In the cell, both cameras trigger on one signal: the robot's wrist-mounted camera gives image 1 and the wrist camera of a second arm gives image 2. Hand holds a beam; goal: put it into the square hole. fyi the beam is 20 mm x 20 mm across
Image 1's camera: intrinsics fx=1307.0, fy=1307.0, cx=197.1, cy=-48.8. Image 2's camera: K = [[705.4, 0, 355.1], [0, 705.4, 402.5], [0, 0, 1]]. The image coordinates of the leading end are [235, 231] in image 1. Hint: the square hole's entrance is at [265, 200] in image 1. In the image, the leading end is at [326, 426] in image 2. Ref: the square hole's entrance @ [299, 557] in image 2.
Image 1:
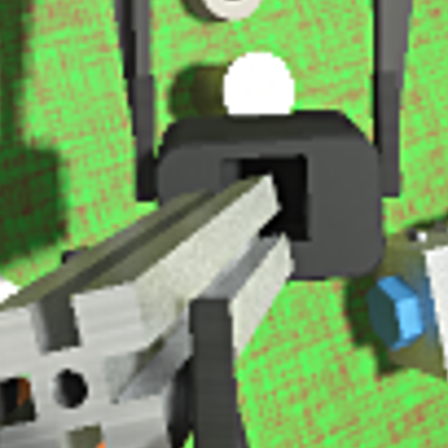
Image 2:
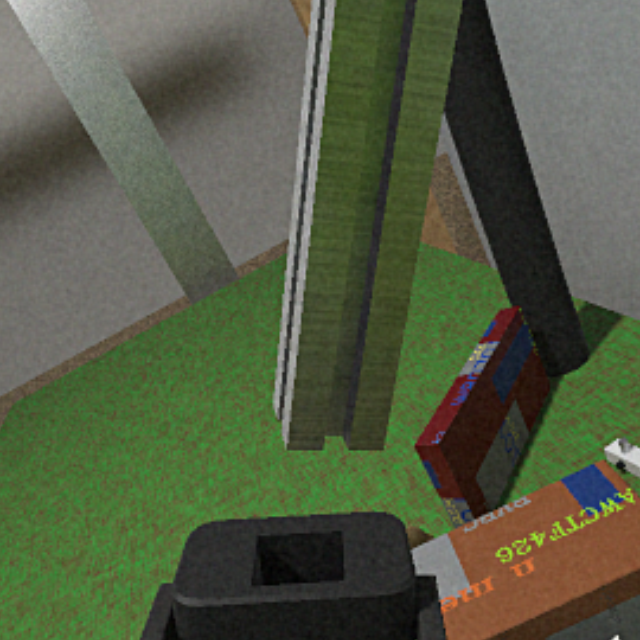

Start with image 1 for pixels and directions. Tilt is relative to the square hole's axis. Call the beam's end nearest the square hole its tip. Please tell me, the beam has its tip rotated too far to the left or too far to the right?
Too far to the right.
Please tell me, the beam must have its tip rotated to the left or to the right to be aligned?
To the left.
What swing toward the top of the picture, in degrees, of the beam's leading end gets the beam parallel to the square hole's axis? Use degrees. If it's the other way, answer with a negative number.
4
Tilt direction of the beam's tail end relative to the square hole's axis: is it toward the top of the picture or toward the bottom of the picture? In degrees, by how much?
up, 4°
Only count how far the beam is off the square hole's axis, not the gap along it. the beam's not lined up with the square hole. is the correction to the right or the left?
to the right
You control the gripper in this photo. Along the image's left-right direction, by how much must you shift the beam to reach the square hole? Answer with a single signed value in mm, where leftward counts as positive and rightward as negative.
-8 mm
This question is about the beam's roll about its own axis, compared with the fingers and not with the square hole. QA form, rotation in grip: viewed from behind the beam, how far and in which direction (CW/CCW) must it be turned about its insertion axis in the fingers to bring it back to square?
10° CW
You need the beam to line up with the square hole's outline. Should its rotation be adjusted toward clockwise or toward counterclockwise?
It should be adjusted toward clockwise.
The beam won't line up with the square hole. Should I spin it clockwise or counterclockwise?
Spin it 11° clockwise.
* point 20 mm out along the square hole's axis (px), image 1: [269, 217]
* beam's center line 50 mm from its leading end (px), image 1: [194, 271]
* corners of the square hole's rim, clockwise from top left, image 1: [219, 159], [306, 154], [311, 241], [224, 246]
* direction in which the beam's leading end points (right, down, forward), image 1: [0.17, 0.07, 0.98]
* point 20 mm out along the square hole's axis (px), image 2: [293, 478]
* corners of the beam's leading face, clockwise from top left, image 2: [273, 404], [360, 406], [383, 450], [286, 450]
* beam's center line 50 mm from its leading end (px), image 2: [358, 185]
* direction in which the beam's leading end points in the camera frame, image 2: [-0.14, 0.89, 0.43]
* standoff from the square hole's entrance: 32 mm
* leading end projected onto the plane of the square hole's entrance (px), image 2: [333, 555]
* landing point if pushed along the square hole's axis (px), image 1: [232, 202]
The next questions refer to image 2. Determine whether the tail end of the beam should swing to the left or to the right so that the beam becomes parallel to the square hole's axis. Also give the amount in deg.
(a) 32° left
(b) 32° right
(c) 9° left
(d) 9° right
c
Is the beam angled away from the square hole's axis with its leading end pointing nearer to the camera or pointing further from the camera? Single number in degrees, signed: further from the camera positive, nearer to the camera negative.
5
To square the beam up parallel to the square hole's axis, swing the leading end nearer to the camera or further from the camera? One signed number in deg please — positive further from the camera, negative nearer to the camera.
-5
